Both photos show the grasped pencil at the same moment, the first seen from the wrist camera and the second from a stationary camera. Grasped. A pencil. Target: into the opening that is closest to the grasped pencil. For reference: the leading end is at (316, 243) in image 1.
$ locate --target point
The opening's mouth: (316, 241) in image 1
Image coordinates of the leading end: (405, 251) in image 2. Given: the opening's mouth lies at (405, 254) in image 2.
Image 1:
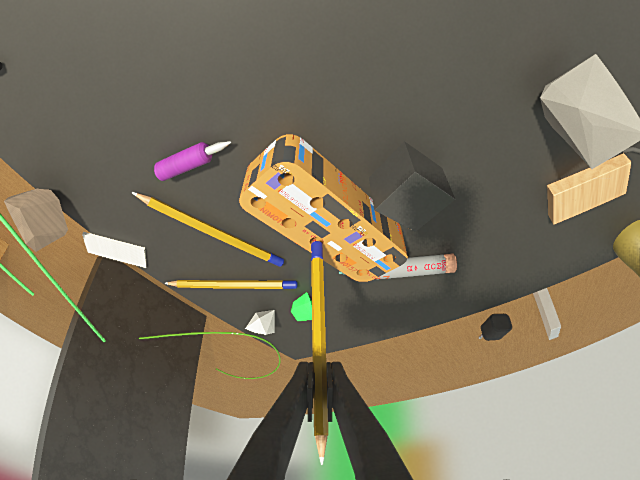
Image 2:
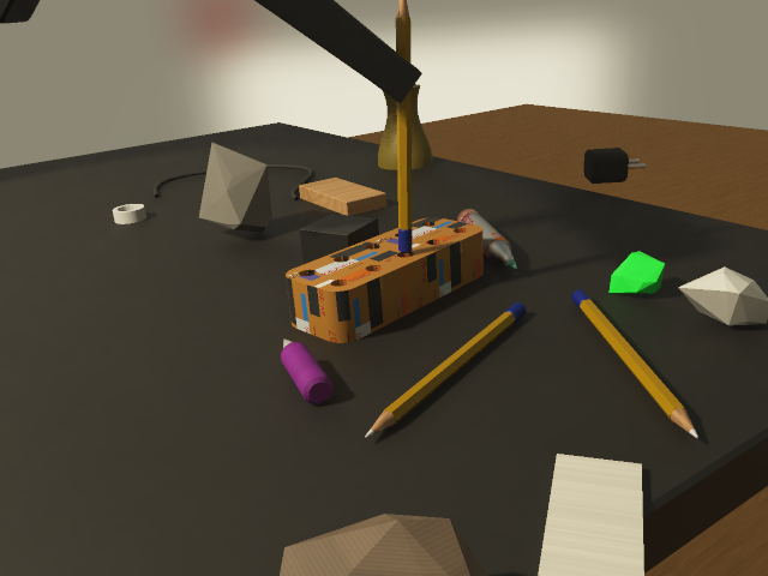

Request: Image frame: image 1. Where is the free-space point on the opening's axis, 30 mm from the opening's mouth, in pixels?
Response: (316, 278)

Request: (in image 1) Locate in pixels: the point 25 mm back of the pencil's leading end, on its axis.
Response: (317, 275)

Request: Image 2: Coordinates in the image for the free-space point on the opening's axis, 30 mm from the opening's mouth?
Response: (402, 202)

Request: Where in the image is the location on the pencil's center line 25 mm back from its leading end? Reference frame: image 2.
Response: (405, 208)

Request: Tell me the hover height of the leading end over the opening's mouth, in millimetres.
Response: 1.6

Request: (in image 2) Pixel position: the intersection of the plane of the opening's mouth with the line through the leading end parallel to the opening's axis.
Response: (405, 254)

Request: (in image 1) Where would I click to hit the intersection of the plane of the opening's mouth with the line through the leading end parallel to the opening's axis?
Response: (316, 241)

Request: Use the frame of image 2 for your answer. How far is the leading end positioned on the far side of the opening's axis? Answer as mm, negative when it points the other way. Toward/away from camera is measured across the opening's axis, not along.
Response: 0.1

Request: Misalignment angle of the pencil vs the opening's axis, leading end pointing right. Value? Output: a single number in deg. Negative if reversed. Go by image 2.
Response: -3

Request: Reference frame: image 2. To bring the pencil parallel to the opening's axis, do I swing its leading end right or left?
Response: Right

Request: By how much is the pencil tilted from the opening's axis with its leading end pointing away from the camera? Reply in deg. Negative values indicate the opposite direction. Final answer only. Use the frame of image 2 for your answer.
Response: -1

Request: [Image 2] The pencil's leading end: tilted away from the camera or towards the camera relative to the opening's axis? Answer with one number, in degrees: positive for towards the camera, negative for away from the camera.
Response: 1
